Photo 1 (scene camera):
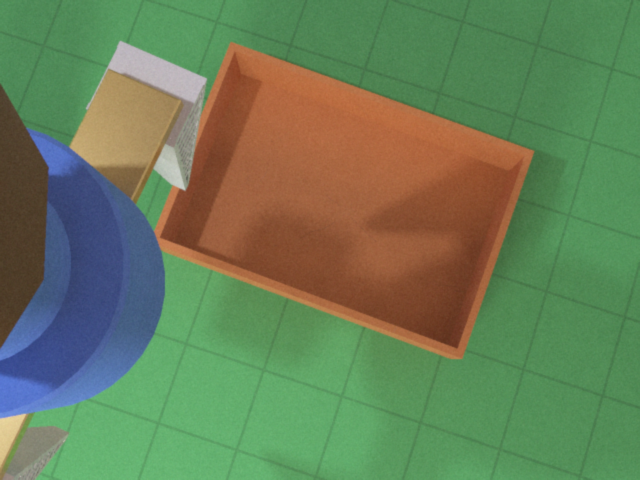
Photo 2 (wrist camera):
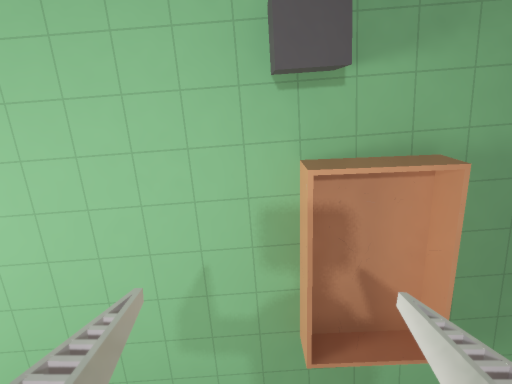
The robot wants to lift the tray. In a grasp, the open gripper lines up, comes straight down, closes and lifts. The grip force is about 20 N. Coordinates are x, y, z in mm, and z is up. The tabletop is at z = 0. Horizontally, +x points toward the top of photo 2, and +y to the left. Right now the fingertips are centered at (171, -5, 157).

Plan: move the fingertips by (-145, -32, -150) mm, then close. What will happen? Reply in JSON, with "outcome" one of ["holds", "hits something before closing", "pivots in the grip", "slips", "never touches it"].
{"outcome": "hits something before closing"}

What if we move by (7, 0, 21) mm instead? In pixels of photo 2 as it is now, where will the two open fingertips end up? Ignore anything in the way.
(120, 311) and (424, 316)

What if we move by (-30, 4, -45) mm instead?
(165, 296) and (349, 299)
